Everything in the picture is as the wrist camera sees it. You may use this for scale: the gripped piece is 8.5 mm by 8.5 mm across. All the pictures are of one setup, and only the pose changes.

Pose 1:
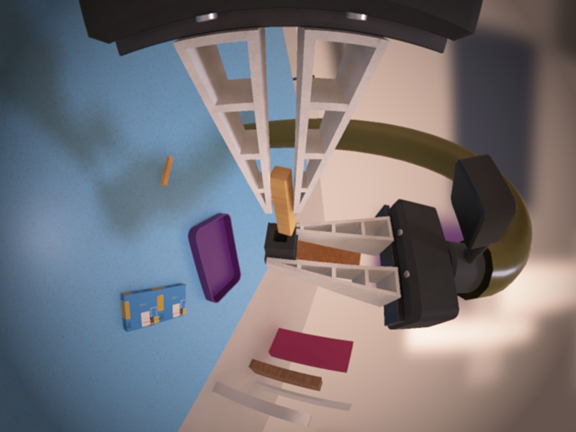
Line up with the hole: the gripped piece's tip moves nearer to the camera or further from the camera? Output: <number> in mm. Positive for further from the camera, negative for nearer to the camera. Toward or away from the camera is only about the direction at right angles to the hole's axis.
-0.7
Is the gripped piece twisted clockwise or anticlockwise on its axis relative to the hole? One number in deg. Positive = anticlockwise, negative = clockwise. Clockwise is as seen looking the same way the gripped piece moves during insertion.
-15
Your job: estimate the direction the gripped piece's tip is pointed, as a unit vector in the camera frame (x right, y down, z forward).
[0.08, 0.59, 0.81]

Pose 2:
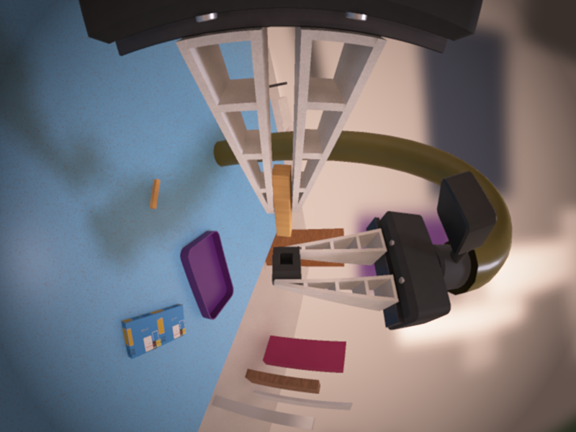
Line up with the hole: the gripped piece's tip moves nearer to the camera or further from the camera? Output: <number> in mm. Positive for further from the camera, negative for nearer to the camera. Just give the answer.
-6.9
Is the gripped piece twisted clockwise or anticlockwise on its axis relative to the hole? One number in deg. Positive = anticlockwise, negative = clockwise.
-9
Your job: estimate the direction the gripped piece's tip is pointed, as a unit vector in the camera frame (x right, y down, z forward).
[0.03, 0.65, 0.76]

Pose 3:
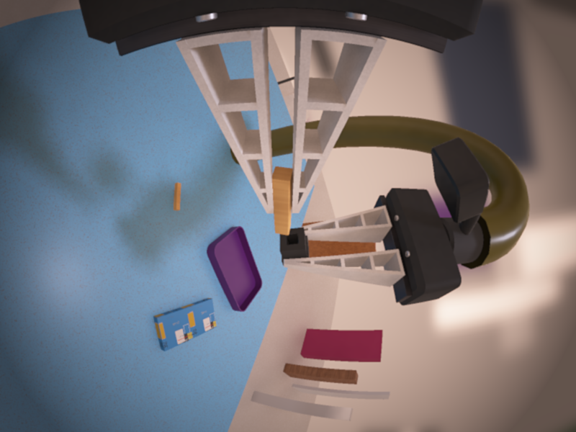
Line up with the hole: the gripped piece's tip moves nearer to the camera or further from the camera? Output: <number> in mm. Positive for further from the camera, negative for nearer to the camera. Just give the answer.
8.2
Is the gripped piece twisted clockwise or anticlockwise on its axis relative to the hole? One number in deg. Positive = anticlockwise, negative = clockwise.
-11
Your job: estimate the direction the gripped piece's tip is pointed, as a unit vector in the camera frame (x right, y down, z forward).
[0.00, 0.58, 0.81]

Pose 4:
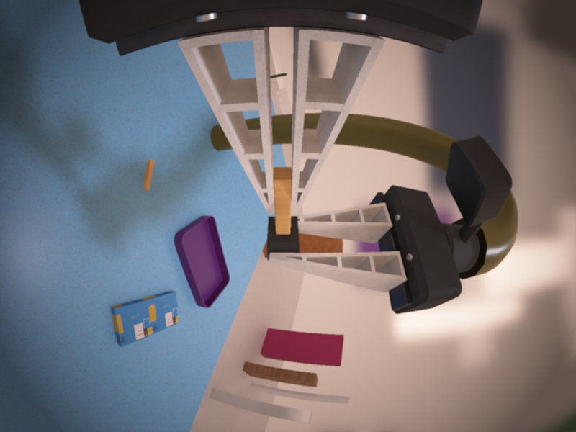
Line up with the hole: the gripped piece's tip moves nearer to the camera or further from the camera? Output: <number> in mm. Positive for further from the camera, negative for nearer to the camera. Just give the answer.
0.0
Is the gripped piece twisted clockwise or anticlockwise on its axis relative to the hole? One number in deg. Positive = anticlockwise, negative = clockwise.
0
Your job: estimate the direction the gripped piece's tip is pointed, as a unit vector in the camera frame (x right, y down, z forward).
[0.00, 0.58, 0.81]
